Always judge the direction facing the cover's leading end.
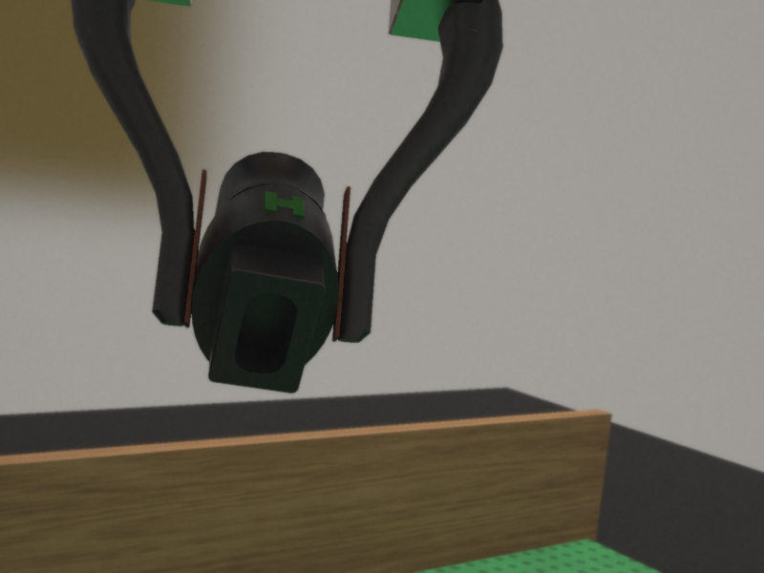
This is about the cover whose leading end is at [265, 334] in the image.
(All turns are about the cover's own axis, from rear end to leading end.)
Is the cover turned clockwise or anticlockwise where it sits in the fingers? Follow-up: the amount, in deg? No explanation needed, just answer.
Clockwise, 5°

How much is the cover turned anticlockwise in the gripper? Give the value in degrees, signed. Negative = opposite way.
-5
